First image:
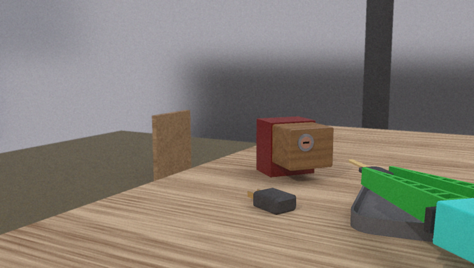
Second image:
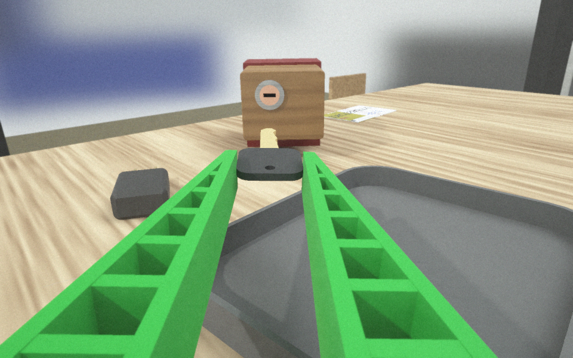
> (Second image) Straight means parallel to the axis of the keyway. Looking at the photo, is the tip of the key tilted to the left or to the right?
To the left.
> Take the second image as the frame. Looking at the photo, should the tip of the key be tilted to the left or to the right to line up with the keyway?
To the right.
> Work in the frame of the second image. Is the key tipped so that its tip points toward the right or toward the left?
Its tip points toward the left.
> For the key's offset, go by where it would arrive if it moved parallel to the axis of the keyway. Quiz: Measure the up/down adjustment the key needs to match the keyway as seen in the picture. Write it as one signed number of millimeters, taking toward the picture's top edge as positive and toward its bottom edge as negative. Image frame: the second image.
+3.7 mm
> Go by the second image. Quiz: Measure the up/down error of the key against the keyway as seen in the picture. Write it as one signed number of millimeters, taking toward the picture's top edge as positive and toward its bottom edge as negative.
-3.7 mm
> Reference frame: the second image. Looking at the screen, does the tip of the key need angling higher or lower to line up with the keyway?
Lower
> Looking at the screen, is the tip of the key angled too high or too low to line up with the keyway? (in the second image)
Too high
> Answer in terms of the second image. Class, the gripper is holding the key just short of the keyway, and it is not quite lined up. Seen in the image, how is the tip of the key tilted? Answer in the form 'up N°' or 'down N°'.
up 5°
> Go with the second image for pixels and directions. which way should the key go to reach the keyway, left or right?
left
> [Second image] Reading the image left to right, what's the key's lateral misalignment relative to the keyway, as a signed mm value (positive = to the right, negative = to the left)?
+2.3 mm
